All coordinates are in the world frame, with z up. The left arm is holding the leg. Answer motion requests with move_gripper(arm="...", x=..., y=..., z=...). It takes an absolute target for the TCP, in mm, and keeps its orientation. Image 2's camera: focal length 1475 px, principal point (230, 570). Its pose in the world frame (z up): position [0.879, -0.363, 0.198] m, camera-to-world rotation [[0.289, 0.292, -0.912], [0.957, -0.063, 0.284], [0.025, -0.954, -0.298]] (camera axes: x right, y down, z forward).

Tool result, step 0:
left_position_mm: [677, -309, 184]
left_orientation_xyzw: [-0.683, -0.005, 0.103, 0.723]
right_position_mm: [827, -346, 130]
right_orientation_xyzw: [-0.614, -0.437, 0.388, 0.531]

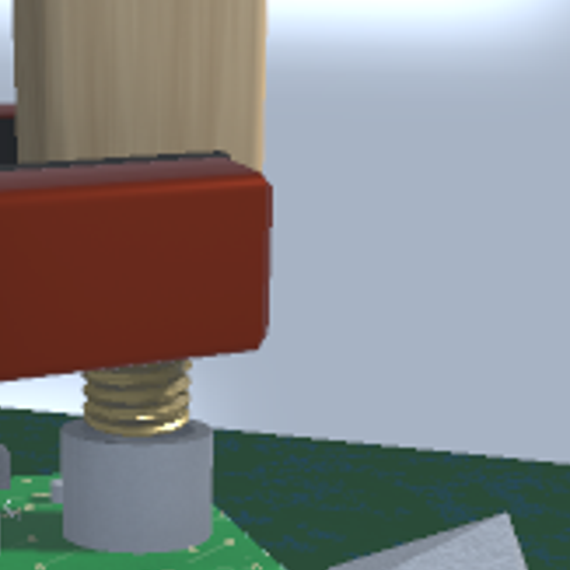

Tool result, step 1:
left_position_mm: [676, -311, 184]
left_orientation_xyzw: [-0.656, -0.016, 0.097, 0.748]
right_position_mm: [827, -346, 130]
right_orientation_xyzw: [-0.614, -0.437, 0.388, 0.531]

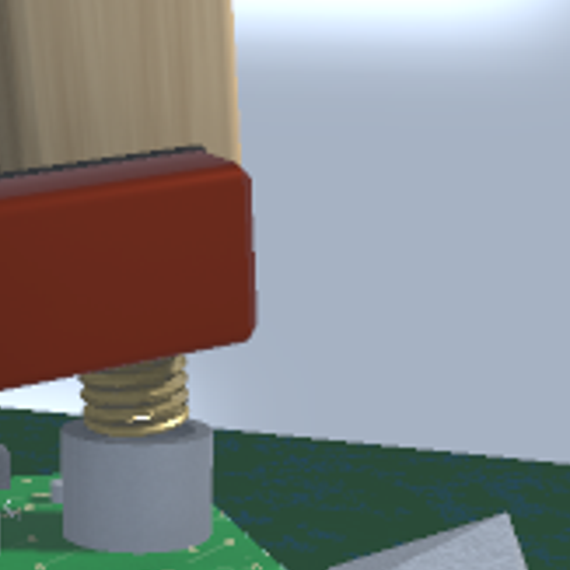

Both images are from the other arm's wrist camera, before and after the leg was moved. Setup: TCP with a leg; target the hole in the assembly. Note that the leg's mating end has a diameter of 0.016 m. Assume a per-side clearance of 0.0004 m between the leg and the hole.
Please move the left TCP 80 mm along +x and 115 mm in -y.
move_gripper(arm="left", x=756, y=-426, z=184)
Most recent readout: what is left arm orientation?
[-0.656, -0.016, 0.097, 0.748]
